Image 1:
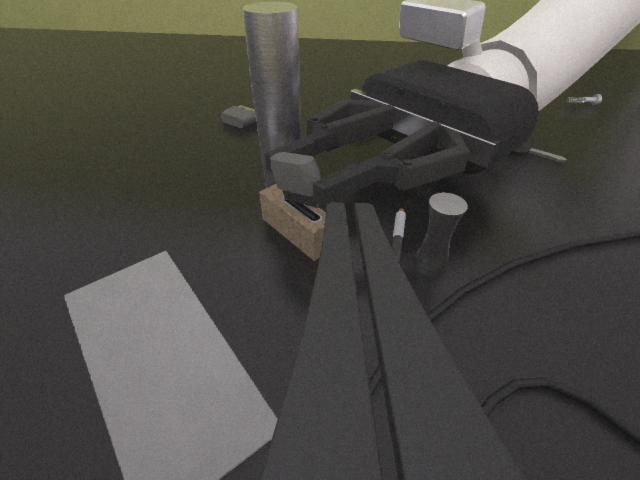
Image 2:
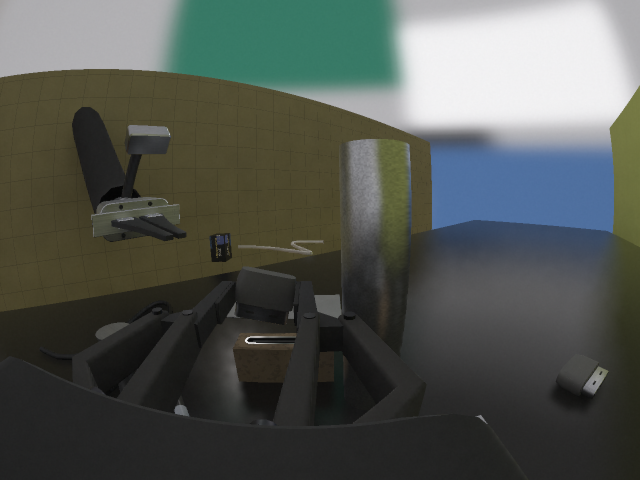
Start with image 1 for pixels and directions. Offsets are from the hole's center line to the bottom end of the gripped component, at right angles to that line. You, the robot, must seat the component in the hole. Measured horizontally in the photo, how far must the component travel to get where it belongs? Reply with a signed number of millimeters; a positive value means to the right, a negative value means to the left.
-1 mm
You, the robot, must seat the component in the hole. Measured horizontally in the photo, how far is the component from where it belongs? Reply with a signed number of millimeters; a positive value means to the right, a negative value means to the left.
+1 mm
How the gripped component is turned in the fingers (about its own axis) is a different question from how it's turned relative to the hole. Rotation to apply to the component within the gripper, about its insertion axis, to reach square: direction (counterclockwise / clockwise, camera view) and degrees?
clockwise, 8°
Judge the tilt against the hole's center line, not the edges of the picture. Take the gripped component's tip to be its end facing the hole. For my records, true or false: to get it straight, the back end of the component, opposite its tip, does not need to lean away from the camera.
True
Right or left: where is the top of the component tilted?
left
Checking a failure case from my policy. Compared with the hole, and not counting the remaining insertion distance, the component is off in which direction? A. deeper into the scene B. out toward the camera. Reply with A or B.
B
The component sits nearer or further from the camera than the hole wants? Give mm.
Nearer, 8 mm.
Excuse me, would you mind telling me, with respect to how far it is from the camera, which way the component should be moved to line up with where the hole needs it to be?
Farther from the camera
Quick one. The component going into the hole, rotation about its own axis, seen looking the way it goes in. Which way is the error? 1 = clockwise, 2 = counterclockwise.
2
